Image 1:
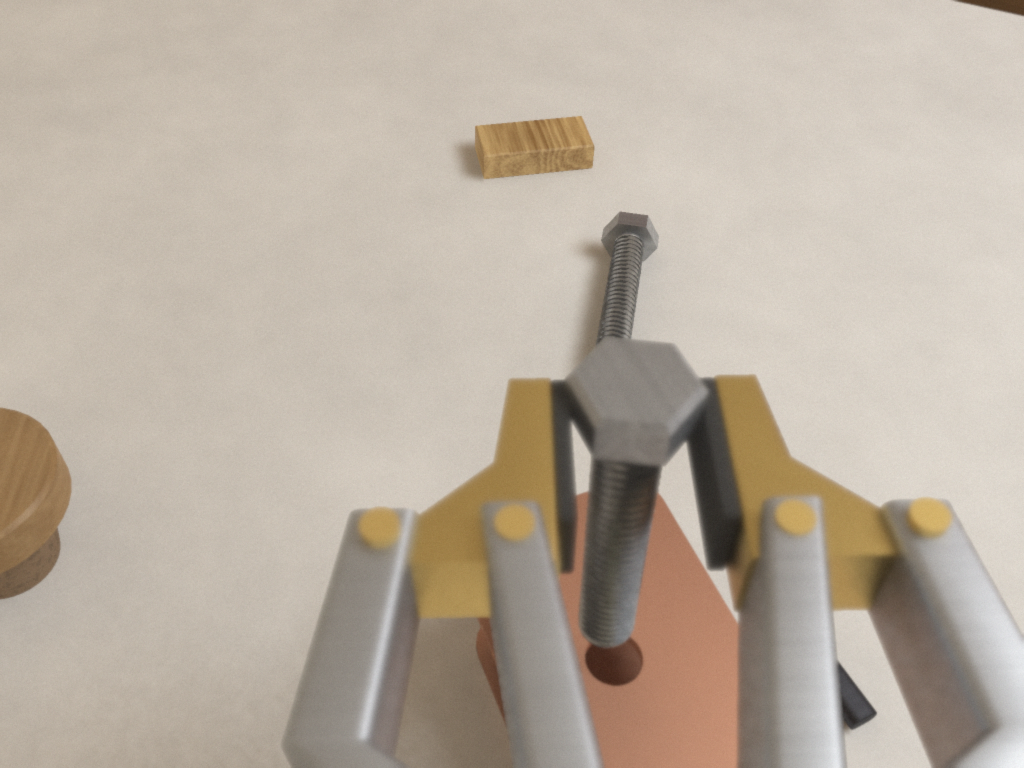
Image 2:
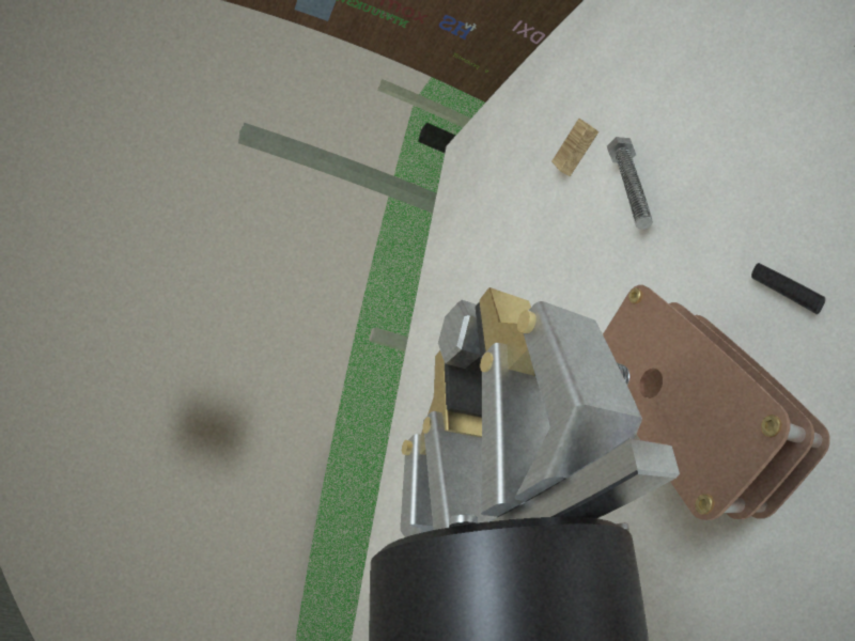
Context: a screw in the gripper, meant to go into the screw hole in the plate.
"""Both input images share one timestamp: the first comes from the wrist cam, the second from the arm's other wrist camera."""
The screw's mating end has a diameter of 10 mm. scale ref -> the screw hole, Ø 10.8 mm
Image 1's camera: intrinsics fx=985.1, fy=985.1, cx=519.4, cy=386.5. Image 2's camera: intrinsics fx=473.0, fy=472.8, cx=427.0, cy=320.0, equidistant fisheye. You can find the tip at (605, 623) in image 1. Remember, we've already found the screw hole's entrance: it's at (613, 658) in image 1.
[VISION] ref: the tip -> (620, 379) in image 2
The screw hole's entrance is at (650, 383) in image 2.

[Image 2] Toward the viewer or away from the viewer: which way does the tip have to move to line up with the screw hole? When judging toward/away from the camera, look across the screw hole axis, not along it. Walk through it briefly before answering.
Image 2: tip at (620, 379), screw hole at (650, 383)
Image 1: tip at (605, 623), screw hole at (613, 658)
Let g be the gap along the axis, d the offset away from image 2's camera, and s the offset downward in image 2
s ≈ 1.9 mm
In image 2 it looks 10.4 mm out along the axis: 0.66 g + 0.75 d - 0.01 s = 10.4
In image 1 it looks -2.7 mm across the axis (right is positive): -0.87 d - 0.49 s = -2.7
Solving: g = 13.5 mm, d = 2.0 mm
Answer: toward
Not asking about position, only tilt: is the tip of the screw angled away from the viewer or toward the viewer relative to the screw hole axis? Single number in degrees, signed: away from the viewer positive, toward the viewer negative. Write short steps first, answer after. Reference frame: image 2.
If it were straight, the screw would be seen about 45° from end-on
It's seen about 46° from end-on
Its back end leans 46 - 45 = 1° away from the viewer, so its tip points toward the viewer
Answer: -1
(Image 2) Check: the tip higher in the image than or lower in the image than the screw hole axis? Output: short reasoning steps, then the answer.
Tip at (620, 379), screw hole at (650, 383)
Gap along the axis ≈ 13.5 mm
Pushed straight in, it lands at (645, 387)
Its miss has a component of 5.5 px toward the bottom of the picture
Scale that way ≈ 2.86 px/mm
Offset = 5.5 / 2.86 = 1.9 mm
Answer: lower
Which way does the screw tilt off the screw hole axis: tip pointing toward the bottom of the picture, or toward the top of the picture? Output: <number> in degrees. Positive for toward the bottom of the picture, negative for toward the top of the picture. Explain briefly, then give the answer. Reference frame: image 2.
Tip at (620, 379)
50 mm back along its center line: (495, 343)
If it were straight, that would be at (498, 340)
The difference has a component of 4.1 px toward the bottom of the picture
At about 3.56 px/mm, that's 4.1 / 3.56 = 1.2 mm
Its back end leans asin(1.2 / 50) = 1° that way, so its tip points toward the top of the picture
Answer: -1
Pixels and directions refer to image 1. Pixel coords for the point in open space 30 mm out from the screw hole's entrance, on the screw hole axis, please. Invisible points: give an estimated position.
(632, 574)
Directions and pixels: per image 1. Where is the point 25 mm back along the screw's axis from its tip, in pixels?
(615, 546)
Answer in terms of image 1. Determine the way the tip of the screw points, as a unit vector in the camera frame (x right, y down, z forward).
[0.00, 0.66, 0.75]
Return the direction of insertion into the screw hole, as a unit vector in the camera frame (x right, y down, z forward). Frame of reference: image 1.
[-0.03, 0.66, 0.75]
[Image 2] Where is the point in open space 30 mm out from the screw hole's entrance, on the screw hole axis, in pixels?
(591, 363)
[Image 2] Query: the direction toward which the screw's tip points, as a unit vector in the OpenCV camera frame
[0.91, 0.26, 0.33]
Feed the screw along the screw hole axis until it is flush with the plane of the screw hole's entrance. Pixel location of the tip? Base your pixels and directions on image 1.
(598, 657)
